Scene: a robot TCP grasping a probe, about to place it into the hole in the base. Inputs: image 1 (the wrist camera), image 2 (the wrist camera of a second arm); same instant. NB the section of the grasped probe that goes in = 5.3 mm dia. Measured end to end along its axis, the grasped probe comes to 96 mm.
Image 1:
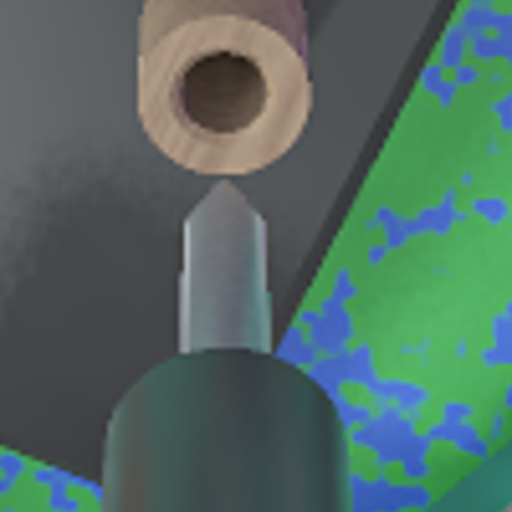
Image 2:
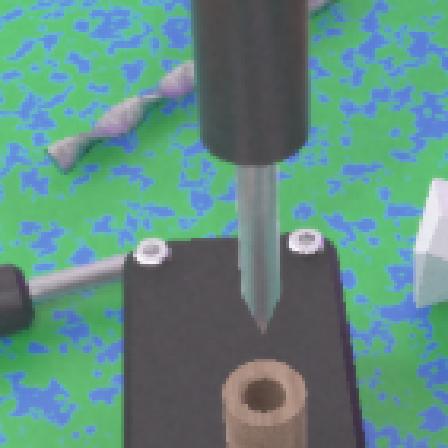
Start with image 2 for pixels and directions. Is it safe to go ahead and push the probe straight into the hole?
Yes. It's lined up and straight, so slide it straight in.

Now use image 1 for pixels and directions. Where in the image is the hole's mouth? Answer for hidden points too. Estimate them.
(223, 96)

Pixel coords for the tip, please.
(224, 184)

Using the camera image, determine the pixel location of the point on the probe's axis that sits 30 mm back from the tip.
(225, 394)

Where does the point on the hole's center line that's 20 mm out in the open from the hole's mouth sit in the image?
(224, 213)

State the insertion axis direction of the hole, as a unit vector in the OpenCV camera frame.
[0.03, -0.42, 0.91]

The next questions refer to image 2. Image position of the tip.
(262, 329)

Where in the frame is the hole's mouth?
(264, 392)

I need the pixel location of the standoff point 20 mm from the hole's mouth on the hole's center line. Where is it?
(260, 301)

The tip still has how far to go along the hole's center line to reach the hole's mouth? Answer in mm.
14.4 mm

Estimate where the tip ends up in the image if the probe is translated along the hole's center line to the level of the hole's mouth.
(265, 394)

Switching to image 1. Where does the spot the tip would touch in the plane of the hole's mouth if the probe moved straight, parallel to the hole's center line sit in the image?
(223, 101)

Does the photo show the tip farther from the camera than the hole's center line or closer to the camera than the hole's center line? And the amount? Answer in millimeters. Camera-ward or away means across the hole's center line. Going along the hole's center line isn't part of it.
Farther, 0.4 mm
